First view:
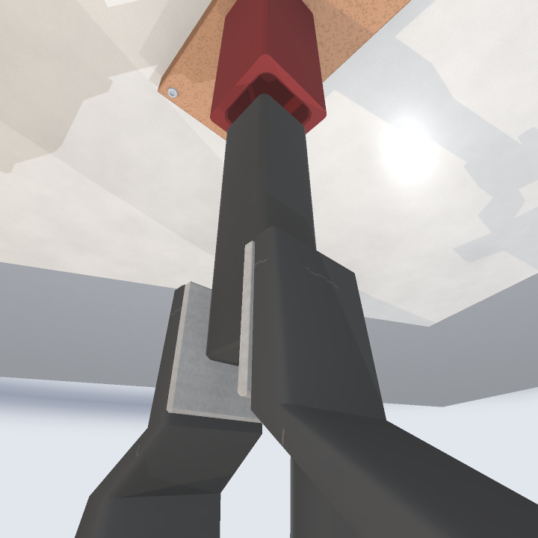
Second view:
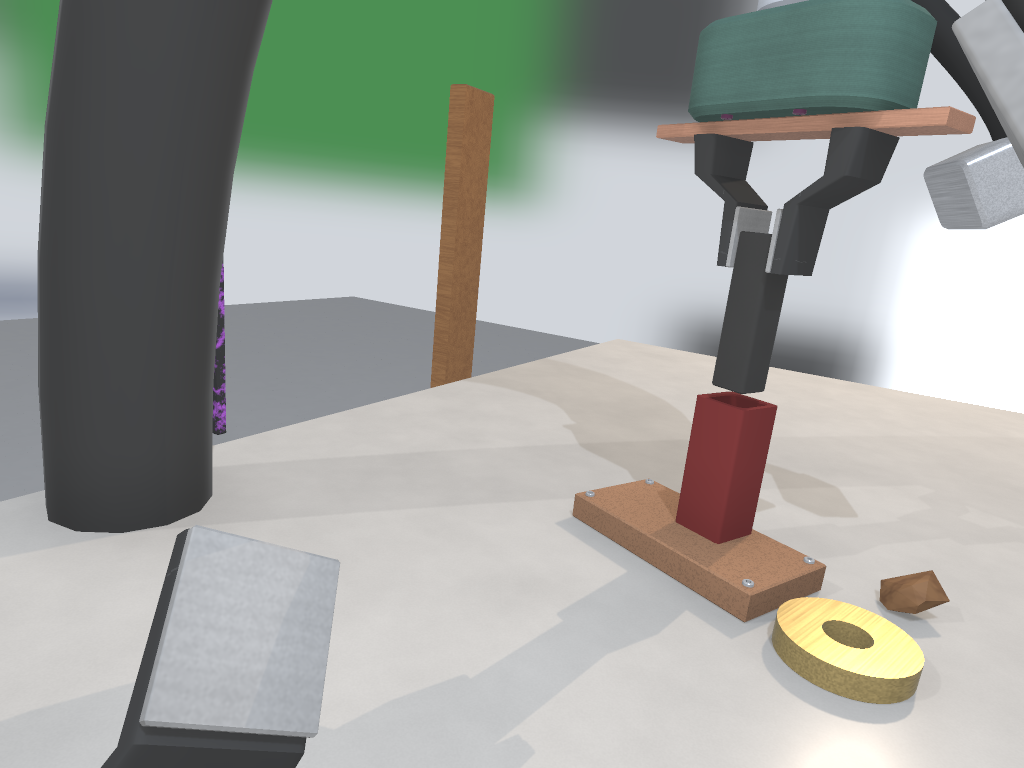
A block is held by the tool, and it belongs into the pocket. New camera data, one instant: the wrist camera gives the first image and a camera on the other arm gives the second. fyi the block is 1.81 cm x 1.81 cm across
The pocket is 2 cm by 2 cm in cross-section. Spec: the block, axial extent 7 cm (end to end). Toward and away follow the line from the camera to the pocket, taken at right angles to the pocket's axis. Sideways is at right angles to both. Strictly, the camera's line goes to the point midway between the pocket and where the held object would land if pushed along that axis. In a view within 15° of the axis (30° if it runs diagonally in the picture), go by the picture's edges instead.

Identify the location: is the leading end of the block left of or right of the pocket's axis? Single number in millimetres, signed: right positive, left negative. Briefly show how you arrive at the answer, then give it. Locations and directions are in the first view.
Tip at (266,129), pocket at (268,116)
Gap along the axis ≈ 5.7 mm
Pushed straight in, it lands at (266,118)
Its miss has a component of 1.8 px left
Scale that way ≈ 3.21 px/mm
Offset = 1.8 / 3.21 = 0.6 mm
Answer: -0.6

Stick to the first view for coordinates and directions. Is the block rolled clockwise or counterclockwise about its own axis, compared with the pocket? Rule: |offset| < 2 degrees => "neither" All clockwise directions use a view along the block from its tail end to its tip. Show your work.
Across its tip, its midline runs from (244,112) to (285,145)
Matched to the pocket, that would run from (244,112) to (285,145)
So it's rolled about 0°
Answer: neither

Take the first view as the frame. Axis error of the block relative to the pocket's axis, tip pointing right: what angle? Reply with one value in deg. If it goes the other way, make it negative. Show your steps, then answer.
Tip at (266,129)
30 mm back along its center line: (265,204)
If it were straight, that would be at (264,204)
The difference has a component of 1.0 px right
At about 3.89 px/mm, that's 1.0 / 3.89 = 0.3 mm
Its tail end leans asin(0.3 / 30) = 1° that way, so its tip points left
Answer: -1

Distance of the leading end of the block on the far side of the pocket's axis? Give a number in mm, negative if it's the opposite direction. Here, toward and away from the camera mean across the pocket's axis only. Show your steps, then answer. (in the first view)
The first view: tip at (266,129), pocket at (268,116)
The second view: tip at (737,388), pocket at (737,400)
Let g be the gap along the axis, d the offset away from the first view's camera, and s the offset to the right in the first view
s ≈ -0.6 mm
In the first view it looks 3.8 mm out along the axis: 0.57 g + 0.82 d = 3.8
In the second view it looks 5.7 mm out along the axis: 0.98 g - 0.03 d - 0.22 s = 5.7
Solving: g = 5.7 mm, d = 0.7 mm
Answer: +0.7
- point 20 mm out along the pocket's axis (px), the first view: (267,160)
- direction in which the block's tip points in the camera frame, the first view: [-0.01, -0.85, 0.52]
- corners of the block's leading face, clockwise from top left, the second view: (711,384), (734,382), (764,391), (741,394)
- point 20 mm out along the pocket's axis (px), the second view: (745,358)
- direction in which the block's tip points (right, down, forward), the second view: [-0.10, 0.96, 0.27]
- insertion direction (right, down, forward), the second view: [-0.10, 0.96, 0.26]
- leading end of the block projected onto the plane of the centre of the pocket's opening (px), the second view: (735,399)

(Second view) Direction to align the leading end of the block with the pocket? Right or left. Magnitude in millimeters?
right, 0.8 mm

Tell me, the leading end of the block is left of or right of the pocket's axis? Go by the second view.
left

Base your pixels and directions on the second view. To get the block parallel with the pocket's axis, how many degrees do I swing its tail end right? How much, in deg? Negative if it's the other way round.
0
